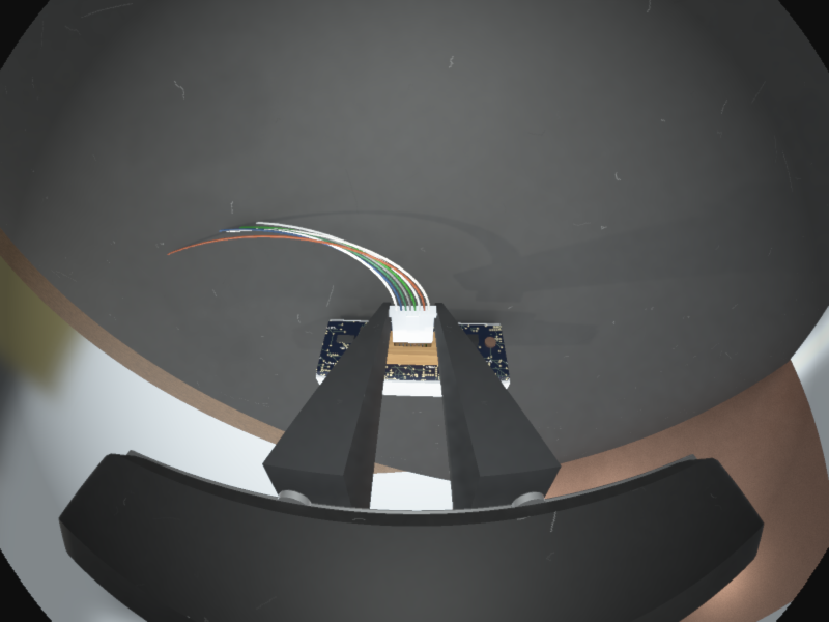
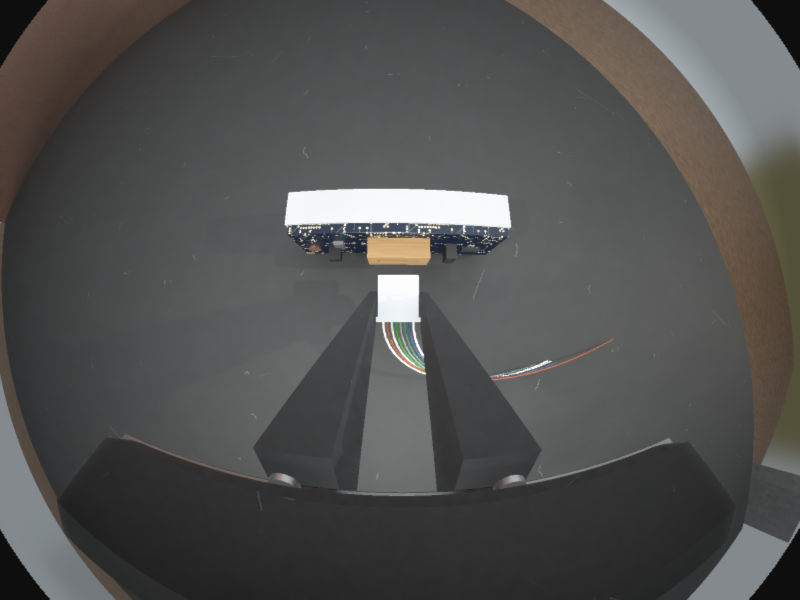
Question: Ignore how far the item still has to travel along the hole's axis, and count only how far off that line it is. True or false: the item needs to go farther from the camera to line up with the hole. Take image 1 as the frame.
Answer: True

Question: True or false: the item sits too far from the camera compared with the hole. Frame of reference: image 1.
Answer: False
